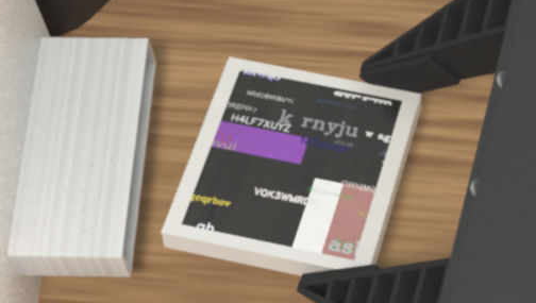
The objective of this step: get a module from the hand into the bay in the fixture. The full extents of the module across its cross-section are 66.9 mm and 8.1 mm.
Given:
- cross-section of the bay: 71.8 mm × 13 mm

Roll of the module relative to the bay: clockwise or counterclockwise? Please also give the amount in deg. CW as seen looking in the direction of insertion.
Clockwise, 8°
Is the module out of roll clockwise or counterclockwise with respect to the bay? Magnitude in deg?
Clockwise, 8°
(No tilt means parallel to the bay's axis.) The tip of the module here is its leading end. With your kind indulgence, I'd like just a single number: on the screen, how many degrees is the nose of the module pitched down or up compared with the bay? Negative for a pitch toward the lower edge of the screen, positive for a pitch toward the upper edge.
+10°
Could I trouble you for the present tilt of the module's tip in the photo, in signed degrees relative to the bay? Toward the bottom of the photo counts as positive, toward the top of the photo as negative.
-10°
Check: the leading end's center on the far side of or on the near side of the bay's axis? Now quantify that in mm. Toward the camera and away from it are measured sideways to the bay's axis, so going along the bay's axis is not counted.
Near side, 3.5 mm
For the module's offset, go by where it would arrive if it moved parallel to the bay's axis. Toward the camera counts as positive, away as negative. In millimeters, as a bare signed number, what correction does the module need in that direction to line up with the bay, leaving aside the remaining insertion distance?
-3.5
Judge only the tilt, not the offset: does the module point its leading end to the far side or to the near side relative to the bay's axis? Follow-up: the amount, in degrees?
Far side, 6°
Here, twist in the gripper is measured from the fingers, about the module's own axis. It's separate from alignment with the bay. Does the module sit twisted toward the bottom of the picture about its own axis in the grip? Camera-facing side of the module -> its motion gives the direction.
No
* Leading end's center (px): (197, 148)
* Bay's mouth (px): (139, 154)
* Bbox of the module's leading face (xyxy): [160, 56, 230, 246]
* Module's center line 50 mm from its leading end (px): (355, 180)
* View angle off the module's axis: 75°
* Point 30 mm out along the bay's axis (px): (236, 156)
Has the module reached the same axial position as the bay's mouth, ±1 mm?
No
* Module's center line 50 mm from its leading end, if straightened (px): (360, 151)
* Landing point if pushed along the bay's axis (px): (137, 148)
